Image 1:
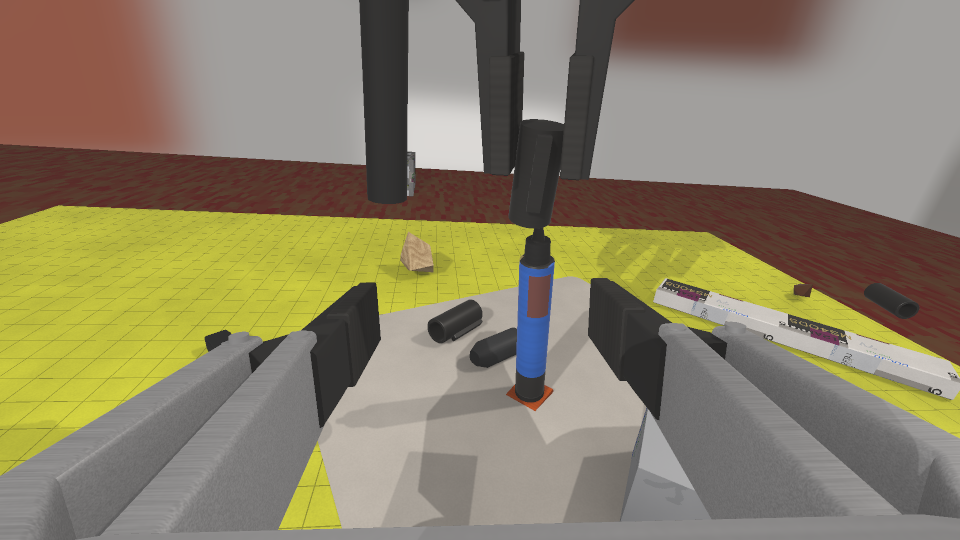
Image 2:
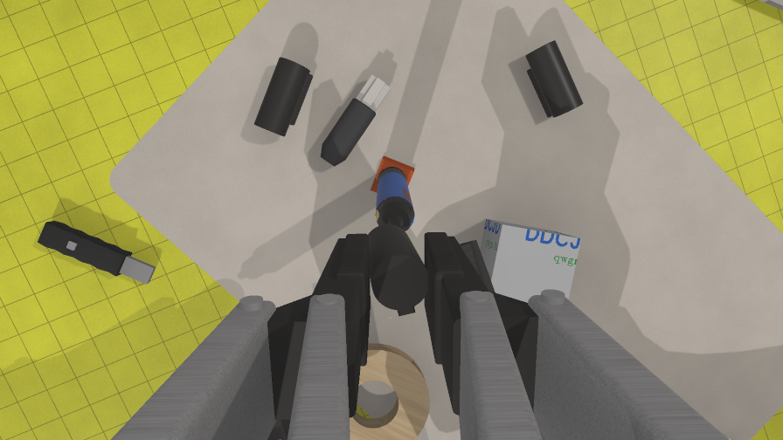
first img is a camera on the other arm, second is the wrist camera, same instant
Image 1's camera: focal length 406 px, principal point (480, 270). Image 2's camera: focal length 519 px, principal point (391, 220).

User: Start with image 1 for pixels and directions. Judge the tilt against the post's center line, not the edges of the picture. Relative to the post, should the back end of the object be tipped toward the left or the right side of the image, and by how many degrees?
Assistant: Toward the left side, 6 degrees

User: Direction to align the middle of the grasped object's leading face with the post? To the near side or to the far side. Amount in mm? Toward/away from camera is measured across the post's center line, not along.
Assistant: Far side, 5.7 mm

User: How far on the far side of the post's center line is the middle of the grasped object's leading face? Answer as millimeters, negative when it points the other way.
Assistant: -5.7

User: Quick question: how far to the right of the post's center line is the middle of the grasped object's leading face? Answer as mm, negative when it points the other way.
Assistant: -4.0
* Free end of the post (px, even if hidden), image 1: (539, 226)
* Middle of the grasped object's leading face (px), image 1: (529, 219)
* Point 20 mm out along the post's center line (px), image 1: (541, 178)
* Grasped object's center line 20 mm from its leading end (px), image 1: (537, 169)
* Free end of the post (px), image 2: (395, 225)
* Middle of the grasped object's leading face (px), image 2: (387, 246)
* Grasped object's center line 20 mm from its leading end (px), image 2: (394, 265)
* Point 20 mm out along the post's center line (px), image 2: (397, 241)
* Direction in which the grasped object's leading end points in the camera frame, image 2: [-0.12, -0.23, 0.97]
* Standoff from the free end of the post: 5.5 mm
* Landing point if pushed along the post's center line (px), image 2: (387, 242)
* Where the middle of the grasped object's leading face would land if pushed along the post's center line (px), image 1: (528, 232)
